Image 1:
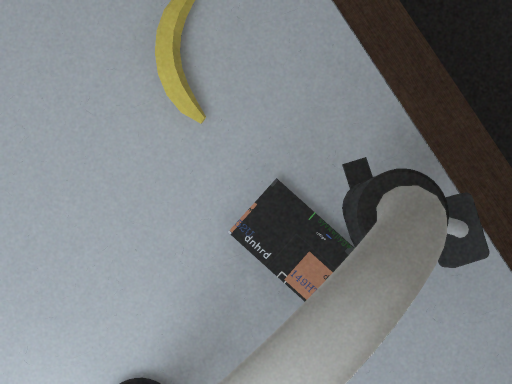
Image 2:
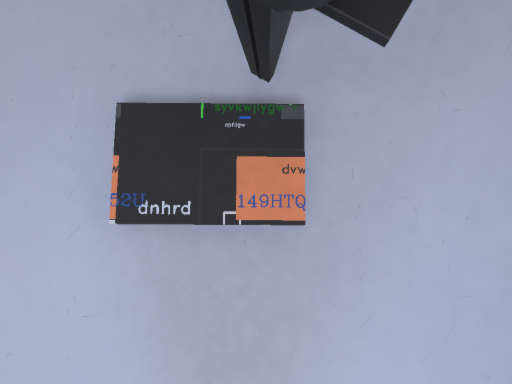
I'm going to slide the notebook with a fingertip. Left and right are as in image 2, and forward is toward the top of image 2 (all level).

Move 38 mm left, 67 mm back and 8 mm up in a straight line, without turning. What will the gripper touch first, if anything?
The notebook
